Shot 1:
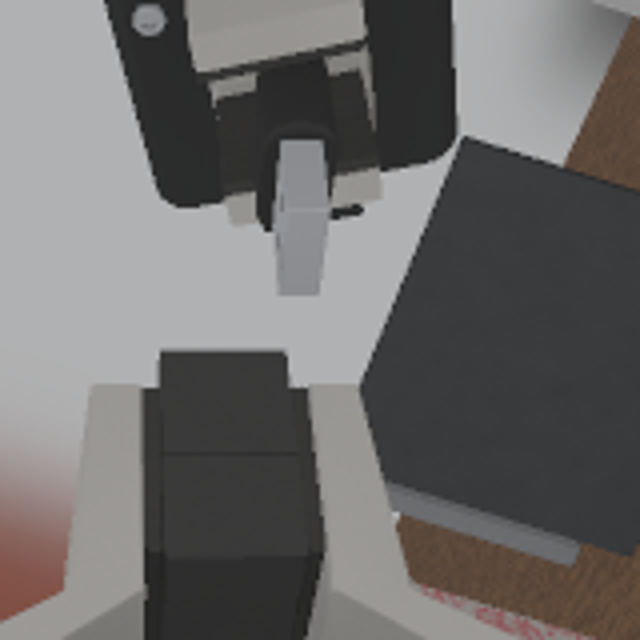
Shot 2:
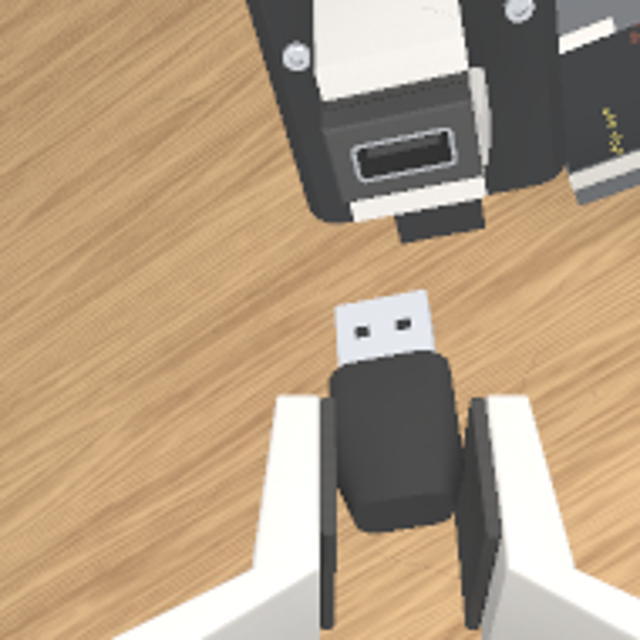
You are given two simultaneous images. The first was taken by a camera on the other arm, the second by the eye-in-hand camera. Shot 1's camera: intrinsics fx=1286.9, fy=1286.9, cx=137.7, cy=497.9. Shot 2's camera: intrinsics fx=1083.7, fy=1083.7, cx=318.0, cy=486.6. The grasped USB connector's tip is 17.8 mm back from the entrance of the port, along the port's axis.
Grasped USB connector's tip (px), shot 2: (382, 308)
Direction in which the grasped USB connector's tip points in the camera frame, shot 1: [-0.02, 0.78, -0.63]
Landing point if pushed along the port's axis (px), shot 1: (319, 378)
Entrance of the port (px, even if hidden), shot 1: (216, 415)
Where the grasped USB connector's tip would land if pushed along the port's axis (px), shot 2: (377, 221)

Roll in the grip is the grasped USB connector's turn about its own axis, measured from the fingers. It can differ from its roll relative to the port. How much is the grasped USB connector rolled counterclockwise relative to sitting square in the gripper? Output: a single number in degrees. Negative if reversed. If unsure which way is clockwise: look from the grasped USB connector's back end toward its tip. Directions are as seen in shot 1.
13
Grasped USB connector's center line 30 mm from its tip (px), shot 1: (287, 91)

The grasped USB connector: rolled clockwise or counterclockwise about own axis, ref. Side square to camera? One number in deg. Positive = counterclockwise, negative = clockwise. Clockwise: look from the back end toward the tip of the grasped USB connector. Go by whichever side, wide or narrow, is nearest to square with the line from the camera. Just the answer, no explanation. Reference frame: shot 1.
10
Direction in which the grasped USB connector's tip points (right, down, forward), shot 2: [-0.04, -0.80, 0.59]

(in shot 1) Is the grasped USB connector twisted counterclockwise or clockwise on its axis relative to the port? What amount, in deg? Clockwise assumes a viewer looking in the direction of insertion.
Clockwise, 1 degree
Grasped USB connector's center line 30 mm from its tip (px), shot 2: (401, 494)
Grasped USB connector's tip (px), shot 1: (303, 254)
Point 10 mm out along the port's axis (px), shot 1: (212, 344)
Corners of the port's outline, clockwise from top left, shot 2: (354, 149), (448, 130), (453, 161), (362, 179)

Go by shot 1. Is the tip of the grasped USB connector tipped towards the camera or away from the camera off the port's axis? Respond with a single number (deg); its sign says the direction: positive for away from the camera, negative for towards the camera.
-2

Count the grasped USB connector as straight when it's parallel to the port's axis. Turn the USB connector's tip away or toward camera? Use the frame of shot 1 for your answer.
away
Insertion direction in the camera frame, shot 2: [0.00, -0.79, 0.61]
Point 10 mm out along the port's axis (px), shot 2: (408, 203)

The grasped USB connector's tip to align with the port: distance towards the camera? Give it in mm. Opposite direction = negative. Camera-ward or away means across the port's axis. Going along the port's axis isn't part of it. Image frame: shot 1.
-3.9

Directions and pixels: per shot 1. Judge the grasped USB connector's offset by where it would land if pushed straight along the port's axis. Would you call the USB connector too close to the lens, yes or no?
Yes

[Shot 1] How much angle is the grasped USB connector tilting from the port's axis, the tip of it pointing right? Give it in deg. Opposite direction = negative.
-1

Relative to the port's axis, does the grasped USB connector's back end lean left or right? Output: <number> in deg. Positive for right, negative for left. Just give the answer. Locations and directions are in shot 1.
1
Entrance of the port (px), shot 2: (404, 155)
